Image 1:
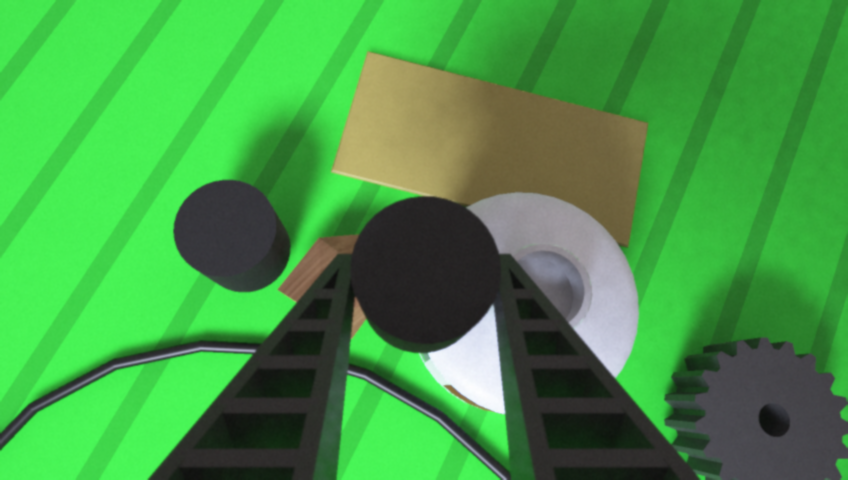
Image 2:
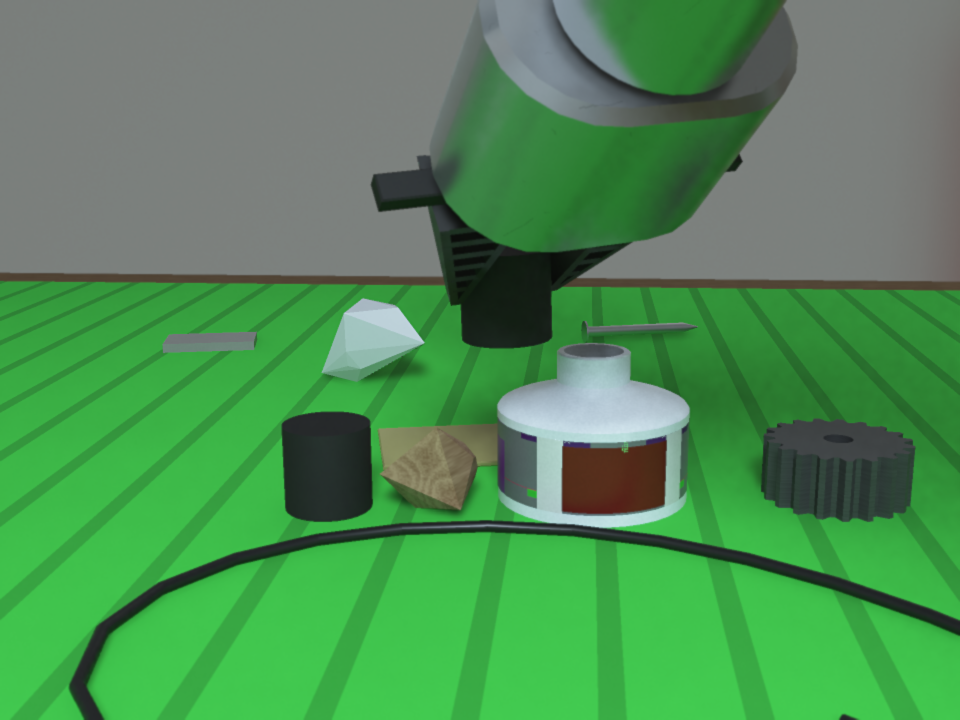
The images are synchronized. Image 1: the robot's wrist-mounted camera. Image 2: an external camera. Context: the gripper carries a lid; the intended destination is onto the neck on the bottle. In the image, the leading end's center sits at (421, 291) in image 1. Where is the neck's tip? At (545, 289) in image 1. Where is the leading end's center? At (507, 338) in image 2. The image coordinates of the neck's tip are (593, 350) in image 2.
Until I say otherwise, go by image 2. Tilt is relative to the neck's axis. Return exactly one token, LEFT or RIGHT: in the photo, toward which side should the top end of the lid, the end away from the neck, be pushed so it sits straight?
RIGHT
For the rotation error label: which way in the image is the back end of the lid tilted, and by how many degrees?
Left, 2°
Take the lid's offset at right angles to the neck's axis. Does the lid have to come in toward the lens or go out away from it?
out
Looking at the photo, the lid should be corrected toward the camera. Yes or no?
No
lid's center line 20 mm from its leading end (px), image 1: (424, 277)
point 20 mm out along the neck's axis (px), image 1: (568, 275)
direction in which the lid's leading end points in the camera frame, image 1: [-0.04, 0.25, 0.97]
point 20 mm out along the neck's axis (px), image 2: (594, 294)
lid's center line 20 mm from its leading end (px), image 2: (505, 279)
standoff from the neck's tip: 8 mm
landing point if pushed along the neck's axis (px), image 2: (507, 360)
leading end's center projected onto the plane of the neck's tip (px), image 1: (419, 296)
